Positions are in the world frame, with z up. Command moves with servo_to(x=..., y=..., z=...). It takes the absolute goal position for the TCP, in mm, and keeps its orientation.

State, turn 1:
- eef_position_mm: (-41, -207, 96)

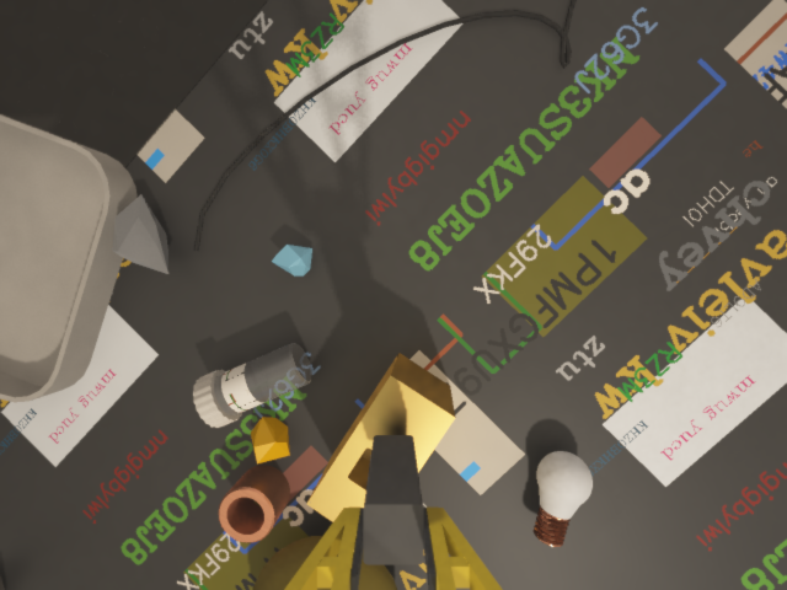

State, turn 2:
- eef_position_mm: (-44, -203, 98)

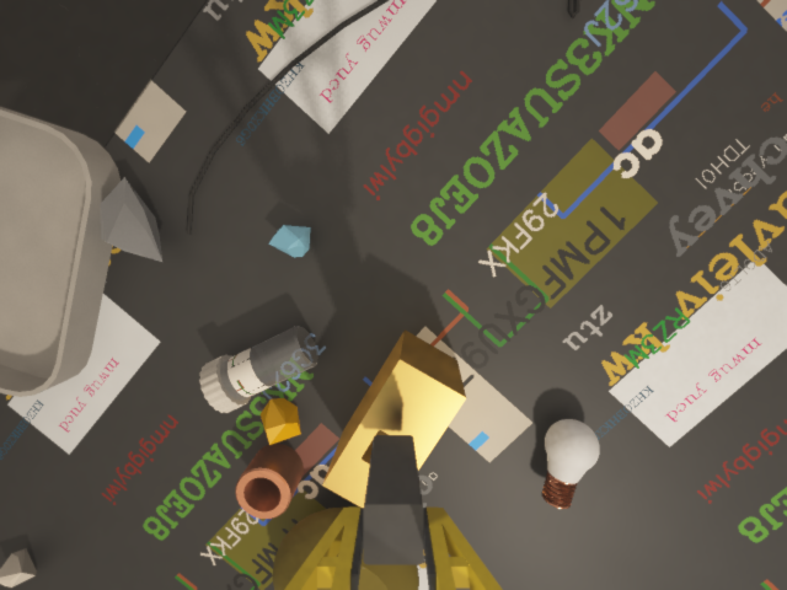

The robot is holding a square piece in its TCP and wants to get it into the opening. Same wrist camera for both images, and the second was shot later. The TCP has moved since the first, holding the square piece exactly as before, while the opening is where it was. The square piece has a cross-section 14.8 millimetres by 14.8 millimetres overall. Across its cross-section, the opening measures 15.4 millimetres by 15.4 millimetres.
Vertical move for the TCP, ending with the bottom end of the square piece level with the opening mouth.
servo_to(x=-44, y=-203, z=86)

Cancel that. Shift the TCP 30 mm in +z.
servo_to(x=-44, y=-203, z=128)
